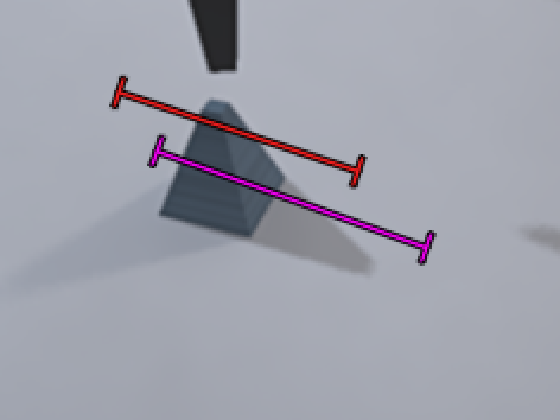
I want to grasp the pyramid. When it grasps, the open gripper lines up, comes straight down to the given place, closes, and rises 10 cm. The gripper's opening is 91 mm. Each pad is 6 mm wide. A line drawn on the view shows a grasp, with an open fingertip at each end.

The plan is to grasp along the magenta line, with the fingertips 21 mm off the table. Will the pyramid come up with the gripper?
No
